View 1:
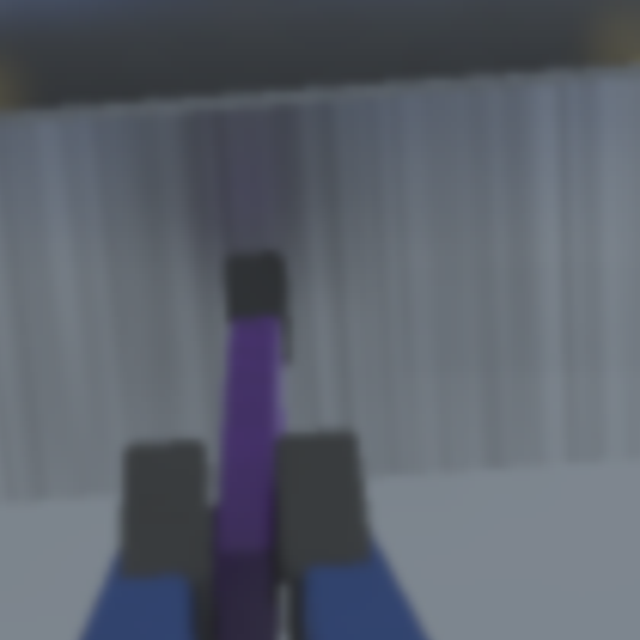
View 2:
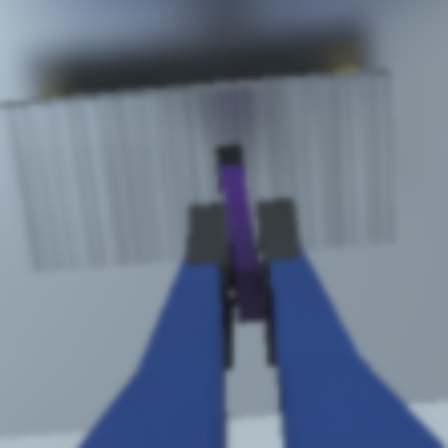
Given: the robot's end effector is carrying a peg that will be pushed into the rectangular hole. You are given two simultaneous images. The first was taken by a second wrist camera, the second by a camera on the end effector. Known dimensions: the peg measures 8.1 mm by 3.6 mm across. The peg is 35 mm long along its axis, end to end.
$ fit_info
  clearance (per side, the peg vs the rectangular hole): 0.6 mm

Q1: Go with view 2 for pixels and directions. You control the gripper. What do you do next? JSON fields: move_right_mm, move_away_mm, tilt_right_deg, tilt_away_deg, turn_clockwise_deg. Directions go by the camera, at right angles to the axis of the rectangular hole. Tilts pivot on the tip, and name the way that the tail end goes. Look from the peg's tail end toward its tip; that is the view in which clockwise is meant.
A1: {"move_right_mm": -0.2, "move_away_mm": 0.8, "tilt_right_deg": -2, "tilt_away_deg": 0, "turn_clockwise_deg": -1}
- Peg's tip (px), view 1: (256, 371)
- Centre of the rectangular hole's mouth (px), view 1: (257, 312)
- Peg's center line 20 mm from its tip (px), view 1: (250, 499)
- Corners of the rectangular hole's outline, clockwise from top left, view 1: (219, 254), (286, 249), (294, 368), (229, 373)
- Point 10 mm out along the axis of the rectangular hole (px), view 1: (258, 367)
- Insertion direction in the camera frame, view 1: [0.00, -0.46, 0.89]
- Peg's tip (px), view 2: (233, 189)
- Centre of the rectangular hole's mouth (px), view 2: (231, 171)
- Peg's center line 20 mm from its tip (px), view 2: (241, 247)
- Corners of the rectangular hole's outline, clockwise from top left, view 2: (213, 145), (243, 143), (247, 196), (218, 198)
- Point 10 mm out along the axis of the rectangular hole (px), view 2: (232, 196)
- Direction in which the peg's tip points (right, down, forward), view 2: [-0.06, -0.46, 0.89]
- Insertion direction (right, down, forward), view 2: [-0.03, -0.46, 0.89]
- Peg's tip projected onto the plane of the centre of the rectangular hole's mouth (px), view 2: (231, 166)
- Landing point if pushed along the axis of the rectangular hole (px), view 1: (255, 322)
